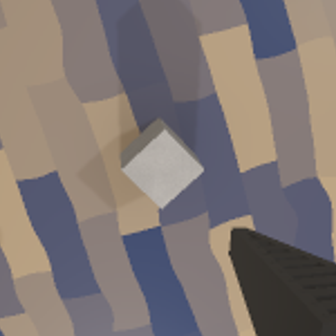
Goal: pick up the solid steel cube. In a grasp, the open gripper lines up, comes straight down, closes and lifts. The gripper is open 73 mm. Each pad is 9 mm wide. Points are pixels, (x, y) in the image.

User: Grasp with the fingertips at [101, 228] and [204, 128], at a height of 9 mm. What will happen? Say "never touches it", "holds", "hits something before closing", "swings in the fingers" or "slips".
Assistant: holds
